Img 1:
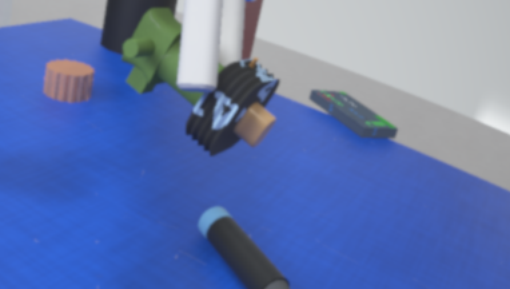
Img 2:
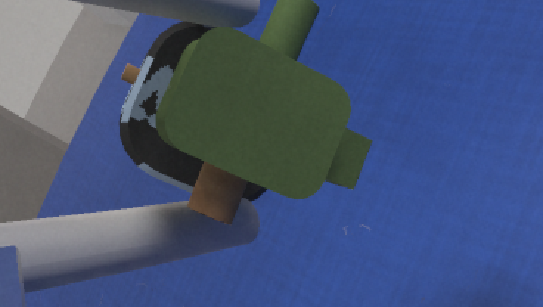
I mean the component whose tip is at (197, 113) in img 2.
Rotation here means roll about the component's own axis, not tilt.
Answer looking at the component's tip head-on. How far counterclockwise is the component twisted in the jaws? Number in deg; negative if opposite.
24

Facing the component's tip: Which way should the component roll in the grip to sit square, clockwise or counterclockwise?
Clockwise

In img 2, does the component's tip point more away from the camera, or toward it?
Away
